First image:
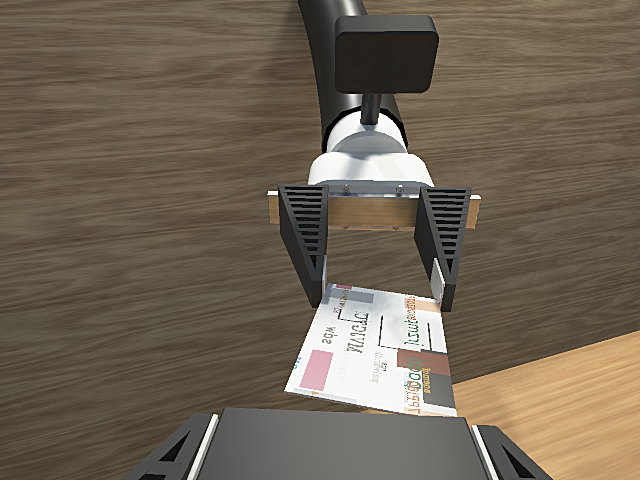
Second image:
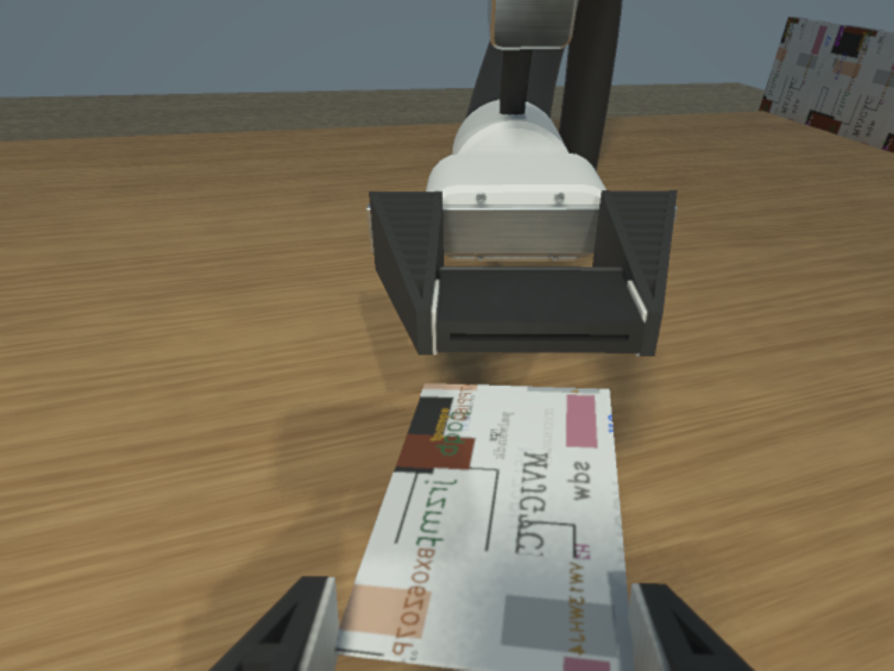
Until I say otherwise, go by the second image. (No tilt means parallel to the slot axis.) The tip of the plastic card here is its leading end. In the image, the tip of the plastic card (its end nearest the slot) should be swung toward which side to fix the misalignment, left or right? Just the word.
left

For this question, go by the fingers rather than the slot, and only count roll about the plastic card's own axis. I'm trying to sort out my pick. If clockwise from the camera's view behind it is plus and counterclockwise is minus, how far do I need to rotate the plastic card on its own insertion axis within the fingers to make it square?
3.9°

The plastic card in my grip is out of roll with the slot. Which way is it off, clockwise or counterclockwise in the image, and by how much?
Counterclockwise, by 3.9°.

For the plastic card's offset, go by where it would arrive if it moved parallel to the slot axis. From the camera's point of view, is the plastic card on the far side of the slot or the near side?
The far side

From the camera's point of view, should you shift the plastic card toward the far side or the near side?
The near side

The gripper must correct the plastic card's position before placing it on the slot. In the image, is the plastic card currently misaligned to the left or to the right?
To the left

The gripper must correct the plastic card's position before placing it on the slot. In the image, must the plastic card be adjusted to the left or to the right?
To the right

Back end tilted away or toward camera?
toward

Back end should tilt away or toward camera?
away

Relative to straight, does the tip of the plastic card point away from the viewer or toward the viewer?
away
